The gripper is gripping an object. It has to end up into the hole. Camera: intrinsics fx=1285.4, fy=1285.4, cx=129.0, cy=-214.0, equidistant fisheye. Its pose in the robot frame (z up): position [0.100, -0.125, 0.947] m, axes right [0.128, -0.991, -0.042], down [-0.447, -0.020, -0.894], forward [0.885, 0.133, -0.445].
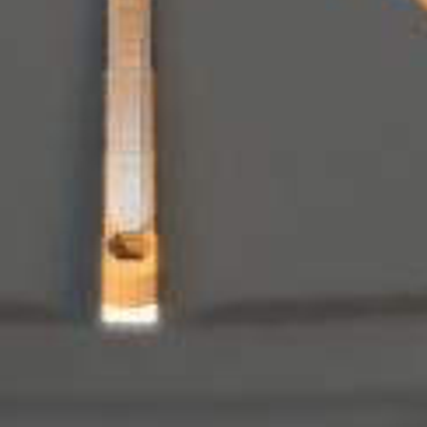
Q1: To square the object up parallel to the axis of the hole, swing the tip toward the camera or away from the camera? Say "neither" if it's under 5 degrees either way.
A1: neither

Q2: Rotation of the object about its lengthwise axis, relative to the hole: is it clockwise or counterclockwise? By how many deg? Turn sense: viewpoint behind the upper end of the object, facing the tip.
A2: Unclear from this view: somewhere between 24 degrees clockwise and 5 degrees counterclockwise. A closer look or another angle would help.

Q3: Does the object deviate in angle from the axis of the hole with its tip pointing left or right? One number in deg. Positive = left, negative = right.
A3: 2

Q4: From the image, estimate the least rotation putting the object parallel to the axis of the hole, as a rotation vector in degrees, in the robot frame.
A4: [-2, -2, 0]

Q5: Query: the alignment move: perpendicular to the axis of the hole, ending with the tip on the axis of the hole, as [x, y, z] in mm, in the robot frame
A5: [-1.3, -0.2, 0.0]
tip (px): (129, 219)
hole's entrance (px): (130, 244)
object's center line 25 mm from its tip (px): (129, 48)
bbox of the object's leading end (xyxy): [110, 208, 148, 231]
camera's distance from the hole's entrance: 15.2 cm
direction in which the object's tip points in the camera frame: [0.00, 0.91, 0.42]
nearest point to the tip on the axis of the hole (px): (129, 227)
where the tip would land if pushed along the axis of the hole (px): (130, 236)
